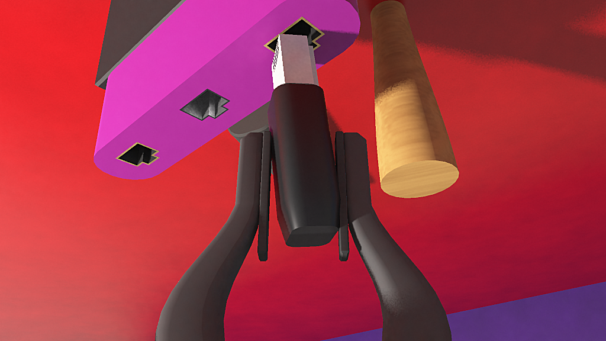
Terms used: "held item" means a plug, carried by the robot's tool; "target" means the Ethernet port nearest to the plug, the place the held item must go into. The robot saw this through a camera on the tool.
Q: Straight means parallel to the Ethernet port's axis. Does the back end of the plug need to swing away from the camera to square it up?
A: No

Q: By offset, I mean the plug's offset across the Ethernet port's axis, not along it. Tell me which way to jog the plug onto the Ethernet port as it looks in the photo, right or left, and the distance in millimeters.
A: Right, 1 millimeter

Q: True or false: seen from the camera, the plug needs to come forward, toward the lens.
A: True

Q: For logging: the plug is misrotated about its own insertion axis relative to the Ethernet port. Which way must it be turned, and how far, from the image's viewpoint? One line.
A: clockwise 34.7 degrees

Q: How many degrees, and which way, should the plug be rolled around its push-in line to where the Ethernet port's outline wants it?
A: 34.7° clockwise.

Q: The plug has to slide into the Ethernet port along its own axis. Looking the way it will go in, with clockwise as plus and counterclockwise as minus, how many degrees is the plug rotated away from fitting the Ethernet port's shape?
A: -34.7°

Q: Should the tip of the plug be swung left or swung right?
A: It should be swung right.

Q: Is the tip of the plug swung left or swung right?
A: It's swung left.

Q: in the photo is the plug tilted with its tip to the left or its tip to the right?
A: left
